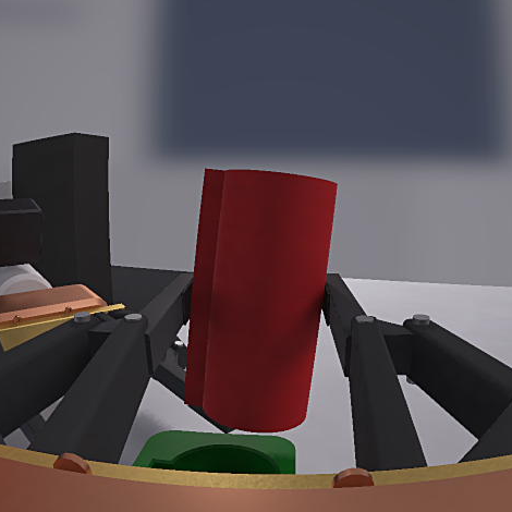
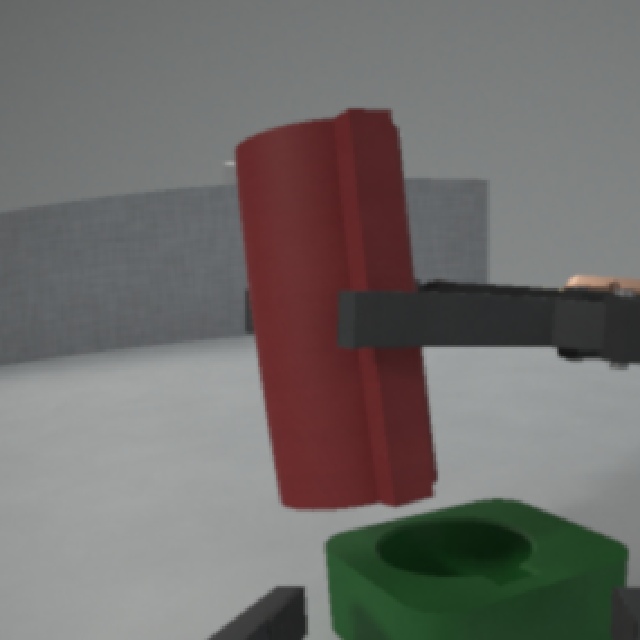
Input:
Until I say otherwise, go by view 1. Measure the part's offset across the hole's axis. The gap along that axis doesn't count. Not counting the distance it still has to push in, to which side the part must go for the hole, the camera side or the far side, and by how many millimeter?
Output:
To the camera side, 20 mm.
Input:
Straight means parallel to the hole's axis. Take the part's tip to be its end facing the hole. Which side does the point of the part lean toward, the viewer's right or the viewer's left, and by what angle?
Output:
The viewer's left, 7°
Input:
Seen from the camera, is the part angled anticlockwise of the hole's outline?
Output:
Yes
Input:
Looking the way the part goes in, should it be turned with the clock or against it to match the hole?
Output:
With it
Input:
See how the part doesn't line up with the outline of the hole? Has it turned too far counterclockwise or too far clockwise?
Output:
counterclockwise
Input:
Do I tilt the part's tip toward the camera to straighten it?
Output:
No.
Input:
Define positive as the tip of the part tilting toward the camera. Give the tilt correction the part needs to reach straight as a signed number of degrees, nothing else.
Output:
-2
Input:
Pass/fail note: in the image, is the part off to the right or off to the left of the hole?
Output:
Off to the right
